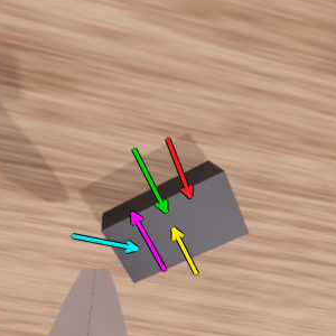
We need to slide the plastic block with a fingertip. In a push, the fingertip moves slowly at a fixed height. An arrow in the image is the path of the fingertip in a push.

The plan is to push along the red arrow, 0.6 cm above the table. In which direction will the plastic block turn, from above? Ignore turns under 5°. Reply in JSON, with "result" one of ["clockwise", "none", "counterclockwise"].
{"result": "clockwise"}
